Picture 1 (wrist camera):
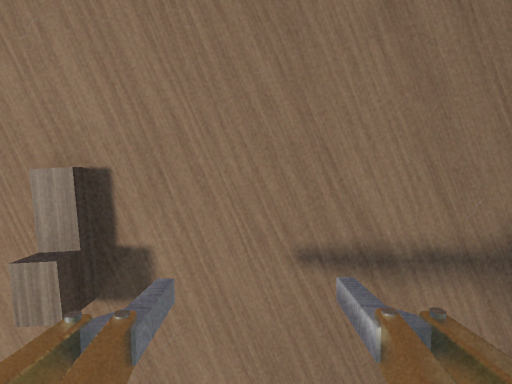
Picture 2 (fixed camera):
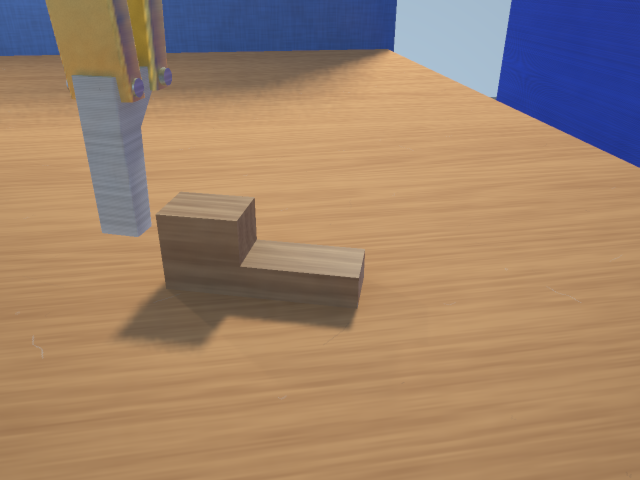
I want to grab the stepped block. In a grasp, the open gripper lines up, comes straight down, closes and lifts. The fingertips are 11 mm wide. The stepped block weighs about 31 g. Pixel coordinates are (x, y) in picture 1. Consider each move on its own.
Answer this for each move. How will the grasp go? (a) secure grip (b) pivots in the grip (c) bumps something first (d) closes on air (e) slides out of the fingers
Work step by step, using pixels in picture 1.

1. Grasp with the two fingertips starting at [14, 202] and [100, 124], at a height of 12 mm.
Way in: clear.
The fingers overlap it by 3 mm from their tips.
They meet a corner or a slope.
That's too steep for friction to hold.
Answer: e

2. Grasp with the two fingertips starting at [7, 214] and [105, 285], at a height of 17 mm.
Way in: clear.
The fingers overlap it by 19 mm from their tips.
They meet a corner or a slope.
That's too steep for friction to hold.
Answer: e

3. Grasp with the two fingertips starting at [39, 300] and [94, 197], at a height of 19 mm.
Way in: a finger hits the stepped block at [24, 320].
Answer: c
